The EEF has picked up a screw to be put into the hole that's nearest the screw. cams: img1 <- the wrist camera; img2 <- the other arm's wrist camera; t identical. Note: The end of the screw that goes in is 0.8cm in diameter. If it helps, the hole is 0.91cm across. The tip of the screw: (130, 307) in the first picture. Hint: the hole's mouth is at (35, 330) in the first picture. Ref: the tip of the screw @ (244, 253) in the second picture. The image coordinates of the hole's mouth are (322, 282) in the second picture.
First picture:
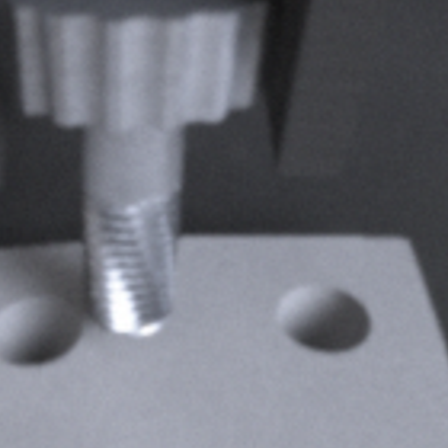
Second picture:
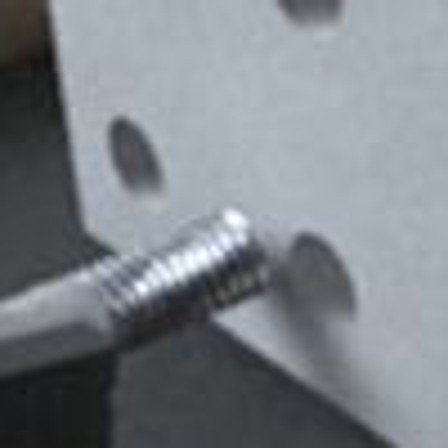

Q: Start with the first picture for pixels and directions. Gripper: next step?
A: Tilt the screw's back end 2° left, pivoting on its tip. Move the screw 8.9 mm left. Then slide it straight in.
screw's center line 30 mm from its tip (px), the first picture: (135, 6)
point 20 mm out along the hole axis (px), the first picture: (2, 154)
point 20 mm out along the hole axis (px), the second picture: (117, 384)
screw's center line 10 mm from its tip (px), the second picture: (143, 296)
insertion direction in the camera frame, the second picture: [0.72, -0.38, 0.58]
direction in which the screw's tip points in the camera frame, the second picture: [0.75, -0.36, 0.55]
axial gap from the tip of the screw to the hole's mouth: 1.4 mm
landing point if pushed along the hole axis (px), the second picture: (257, 247)
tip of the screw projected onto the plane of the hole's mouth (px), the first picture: (130, 318)
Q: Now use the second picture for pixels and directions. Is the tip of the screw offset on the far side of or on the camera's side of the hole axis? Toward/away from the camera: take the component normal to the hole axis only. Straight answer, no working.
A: far side
